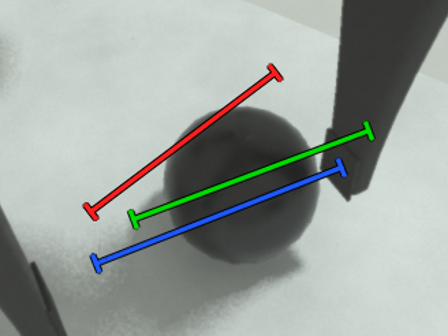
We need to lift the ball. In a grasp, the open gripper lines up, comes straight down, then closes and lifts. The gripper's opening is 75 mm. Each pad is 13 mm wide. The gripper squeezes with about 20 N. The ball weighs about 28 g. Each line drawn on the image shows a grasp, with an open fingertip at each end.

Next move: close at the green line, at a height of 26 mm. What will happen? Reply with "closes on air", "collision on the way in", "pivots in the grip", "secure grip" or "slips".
secure grip
